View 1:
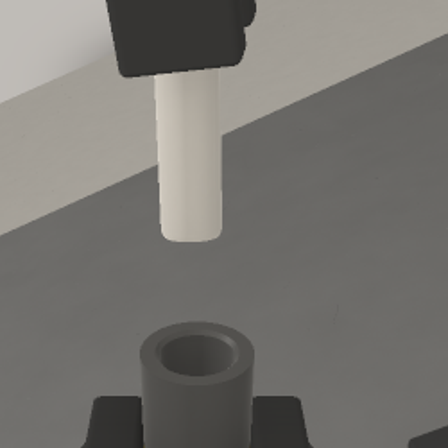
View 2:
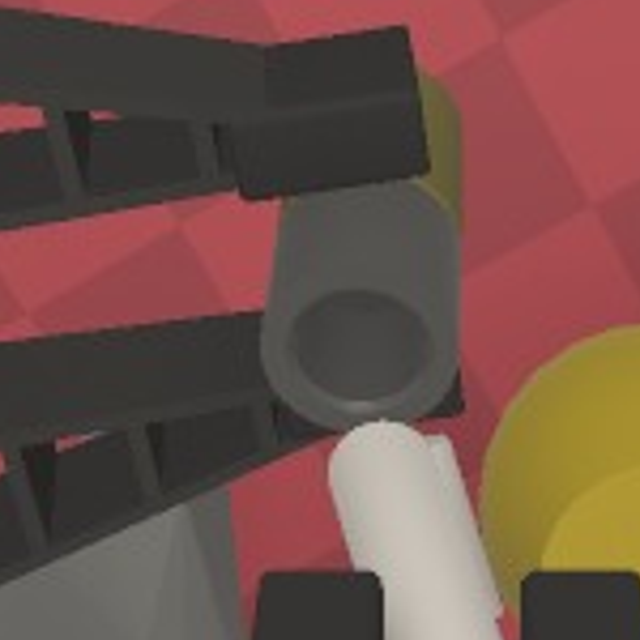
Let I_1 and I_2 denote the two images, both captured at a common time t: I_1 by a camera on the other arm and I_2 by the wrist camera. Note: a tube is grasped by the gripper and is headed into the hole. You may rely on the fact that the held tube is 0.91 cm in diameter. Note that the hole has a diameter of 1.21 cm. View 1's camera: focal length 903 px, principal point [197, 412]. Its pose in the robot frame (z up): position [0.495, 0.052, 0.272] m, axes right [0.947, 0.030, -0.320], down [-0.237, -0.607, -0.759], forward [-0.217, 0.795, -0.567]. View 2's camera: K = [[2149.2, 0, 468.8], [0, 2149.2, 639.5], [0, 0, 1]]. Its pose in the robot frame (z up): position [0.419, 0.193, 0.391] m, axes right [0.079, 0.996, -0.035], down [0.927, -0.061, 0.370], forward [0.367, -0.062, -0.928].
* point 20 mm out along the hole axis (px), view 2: [348, 480]
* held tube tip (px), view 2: [378, 462]
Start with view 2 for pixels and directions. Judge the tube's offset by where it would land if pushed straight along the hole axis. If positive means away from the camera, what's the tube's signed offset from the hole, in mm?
-1.3 mm
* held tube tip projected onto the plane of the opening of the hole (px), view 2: [386, 341]
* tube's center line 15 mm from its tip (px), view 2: [412, 562]
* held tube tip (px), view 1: [191, 235]
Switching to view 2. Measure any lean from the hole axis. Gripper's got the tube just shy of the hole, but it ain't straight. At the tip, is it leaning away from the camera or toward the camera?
Away
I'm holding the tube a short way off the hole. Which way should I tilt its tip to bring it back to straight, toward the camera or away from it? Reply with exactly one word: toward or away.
toward
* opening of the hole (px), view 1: [197, 351]
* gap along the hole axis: 19.0 mm
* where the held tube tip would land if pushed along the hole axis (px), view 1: [192, 342]
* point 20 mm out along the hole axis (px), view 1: [197, 237]
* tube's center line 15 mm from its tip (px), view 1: [188, 130]
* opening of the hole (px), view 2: [359, 351]
